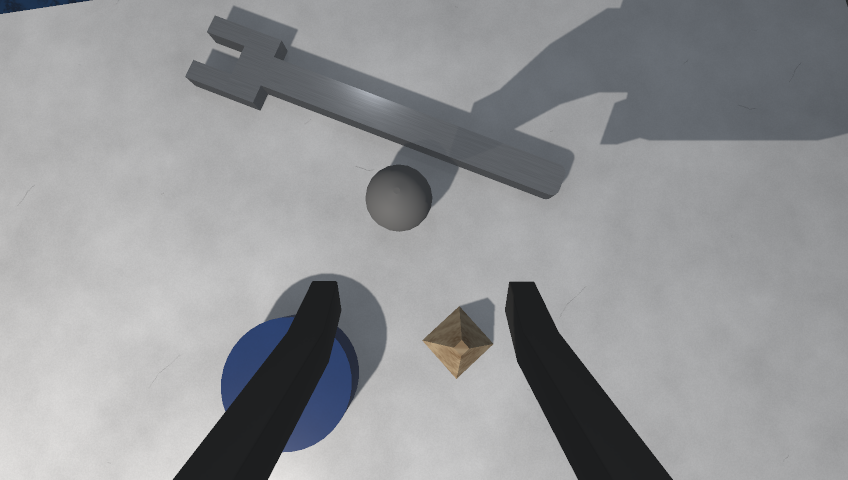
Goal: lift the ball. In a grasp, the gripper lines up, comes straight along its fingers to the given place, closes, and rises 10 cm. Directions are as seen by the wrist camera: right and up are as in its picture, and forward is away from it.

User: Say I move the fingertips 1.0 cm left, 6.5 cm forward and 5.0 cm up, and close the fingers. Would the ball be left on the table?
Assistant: No.

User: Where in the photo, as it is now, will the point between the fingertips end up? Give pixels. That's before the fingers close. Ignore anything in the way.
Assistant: (404, 183)

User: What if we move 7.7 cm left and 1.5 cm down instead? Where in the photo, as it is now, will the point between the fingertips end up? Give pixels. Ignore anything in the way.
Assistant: (209, 337)

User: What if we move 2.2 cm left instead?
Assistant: (362, 296)

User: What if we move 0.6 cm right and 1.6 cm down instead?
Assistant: (440, 341)

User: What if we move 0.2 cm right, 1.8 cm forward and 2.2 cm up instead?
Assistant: (428, 235)
